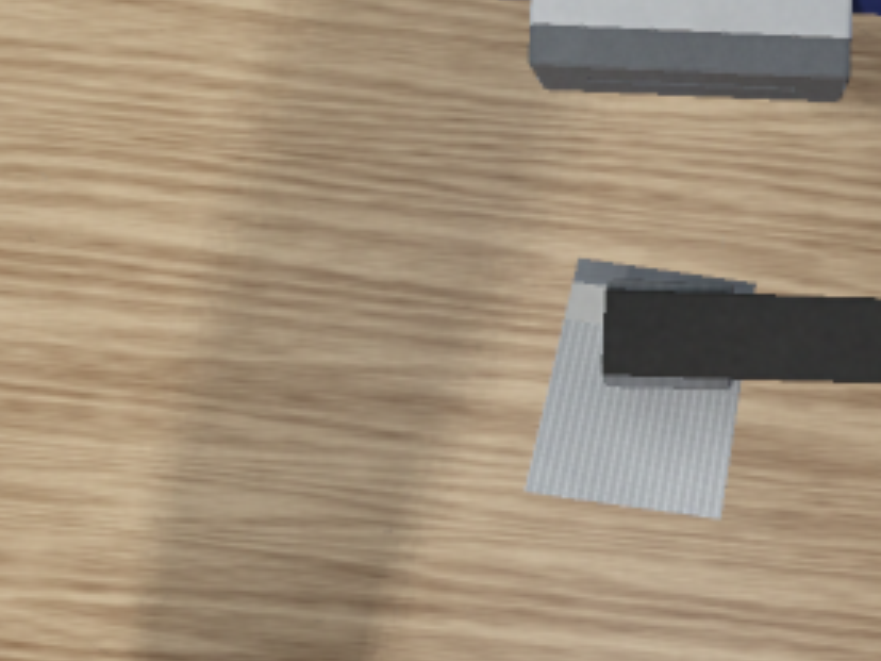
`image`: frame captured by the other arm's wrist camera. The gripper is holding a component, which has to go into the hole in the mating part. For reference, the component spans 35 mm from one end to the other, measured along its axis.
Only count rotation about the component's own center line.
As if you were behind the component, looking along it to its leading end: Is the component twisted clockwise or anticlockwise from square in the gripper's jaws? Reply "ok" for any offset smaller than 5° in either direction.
ok
